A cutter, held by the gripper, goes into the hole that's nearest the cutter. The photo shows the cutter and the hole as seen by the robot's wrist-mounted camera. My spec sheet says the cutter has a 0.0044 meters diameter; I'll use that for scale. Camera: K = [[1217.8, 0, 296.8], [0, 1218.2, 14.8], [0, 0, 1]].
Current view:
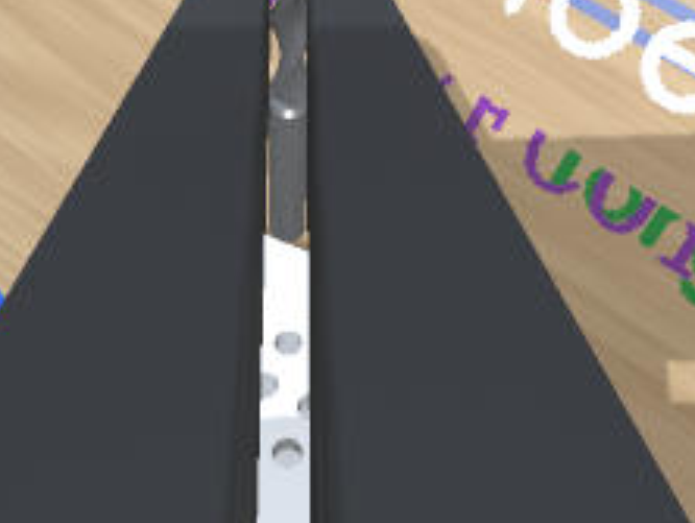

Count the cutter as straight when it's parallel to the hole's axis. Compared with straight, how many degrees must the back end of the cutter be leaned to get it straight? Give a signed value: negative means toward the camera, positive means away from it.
+7°
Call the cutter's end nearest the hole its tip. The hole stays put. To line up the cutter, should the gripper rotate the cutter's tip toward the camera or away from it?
Rotate the tip 7° toward the camera.
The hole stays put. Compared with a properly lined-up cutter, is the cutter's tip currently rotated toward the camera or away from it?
The tip is rotated 7° away from the camera.
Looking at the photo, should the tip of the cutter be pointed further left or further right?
It should be pointed further right.
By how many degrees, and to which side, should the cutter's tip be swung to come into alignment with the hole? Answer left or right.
2 degrees, right
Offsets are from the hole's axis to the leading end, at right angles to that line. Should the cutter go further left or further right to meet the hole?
left
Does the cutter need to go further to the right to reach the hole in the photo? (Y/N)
N
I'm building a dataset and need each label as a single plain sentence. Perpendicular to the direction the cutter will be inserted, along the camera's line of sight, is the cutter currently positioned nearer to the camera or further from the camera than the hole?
It is positioned further from the camera.
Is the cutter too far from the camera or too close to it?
Too far from the camera, by 1.5 mm.
